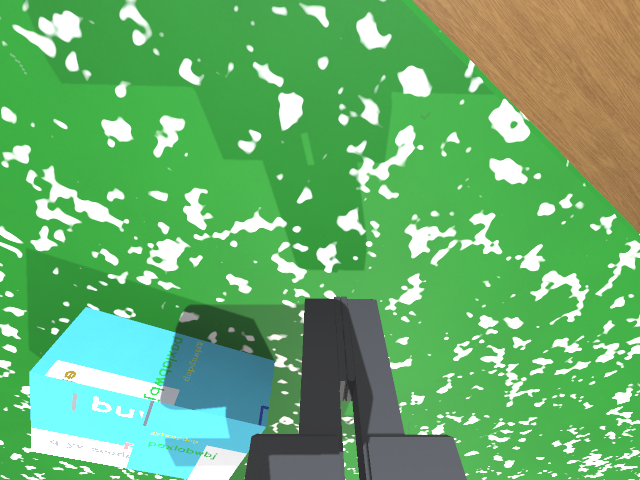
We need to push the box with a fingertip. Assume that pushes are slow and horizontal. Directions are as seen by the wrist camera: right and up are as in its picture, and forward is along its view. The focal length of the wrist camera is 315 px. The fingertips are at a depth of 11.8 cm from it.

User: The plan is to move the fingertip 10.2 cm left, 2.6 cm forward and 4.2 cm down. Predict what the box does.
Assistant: It slides, and turns counterclockwise by about 25° (seen from above).
